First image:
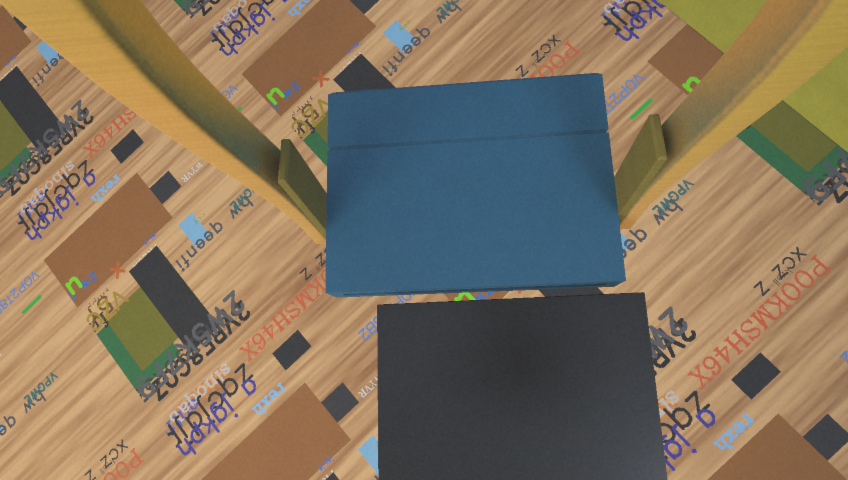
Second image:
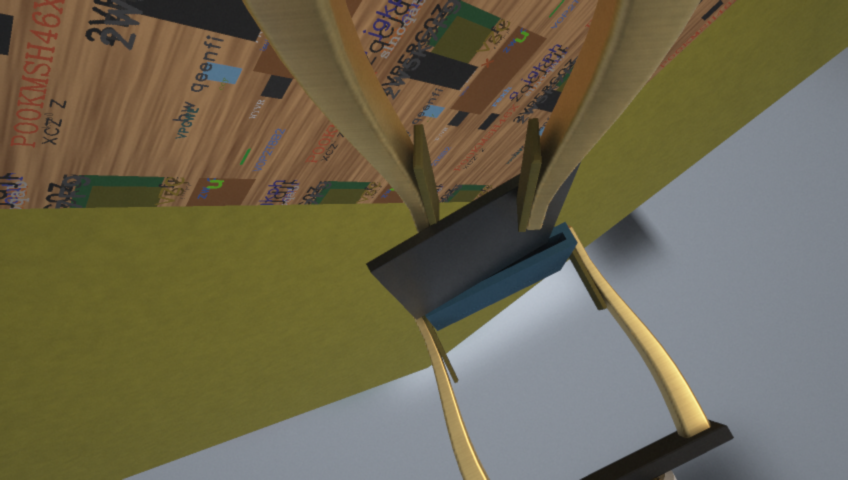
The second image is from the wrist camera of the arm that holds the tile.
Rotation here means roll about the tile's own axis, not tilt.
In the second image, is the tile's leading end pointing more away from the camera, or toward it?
away
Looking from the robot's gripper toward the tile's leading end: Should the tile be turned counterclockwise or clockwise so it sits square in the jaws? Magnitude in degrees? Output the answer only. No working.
clockwise, 29.9°
